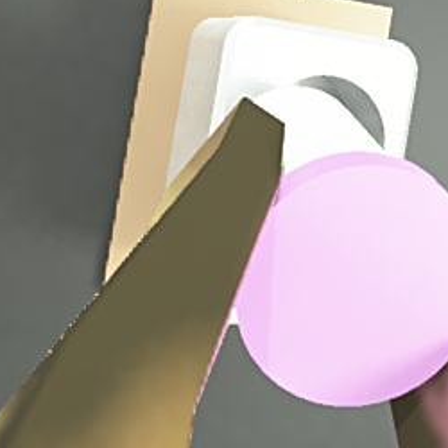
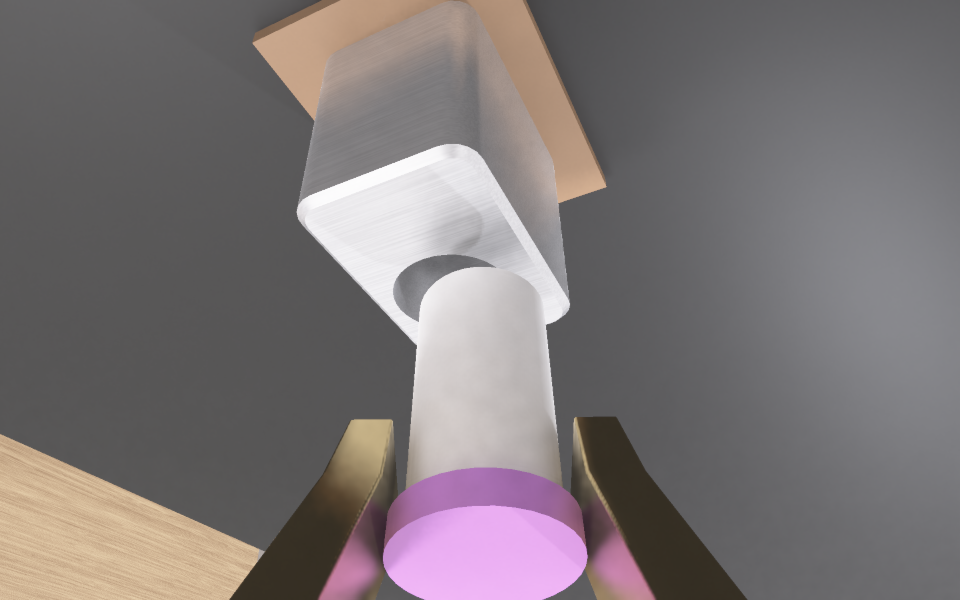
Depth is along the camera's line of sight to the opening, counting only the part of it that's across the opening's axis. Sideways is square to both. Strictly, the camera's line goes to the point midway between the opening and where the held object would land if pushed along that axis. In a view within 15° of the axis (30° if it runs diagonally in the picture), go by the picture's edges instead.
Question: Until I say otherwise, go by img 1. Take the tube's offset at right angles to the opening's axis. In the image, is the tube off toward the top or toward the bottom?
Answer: Bottom
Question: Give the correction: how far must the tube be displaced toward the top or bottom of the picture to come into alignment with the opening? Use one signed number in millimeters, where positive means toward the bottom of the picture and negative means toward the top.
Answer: -5.5 mm
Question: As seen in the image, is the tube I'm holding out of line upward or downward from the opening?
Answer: downward
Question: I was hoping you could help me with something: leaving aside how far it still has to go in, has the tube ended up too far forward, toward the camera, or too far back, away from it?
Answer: forward
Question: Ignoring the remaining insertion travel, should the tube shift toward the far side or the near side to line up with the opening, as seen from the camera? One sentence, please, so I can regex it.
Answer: It should shift toward the far side.
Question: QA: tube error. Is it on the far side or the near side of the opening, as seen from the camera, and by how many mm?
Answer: Near side, 7.7 mm
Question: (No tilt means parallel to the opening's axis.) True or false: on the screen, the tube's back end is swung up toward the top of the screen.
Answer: False
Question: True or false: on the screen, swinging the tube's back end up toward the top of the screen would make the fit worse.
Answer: False
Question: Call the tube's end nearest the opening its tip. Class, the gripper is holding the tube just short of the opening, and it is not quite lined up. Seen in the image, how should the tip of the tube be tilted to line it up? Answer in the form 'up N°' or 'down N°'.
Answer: down 10°
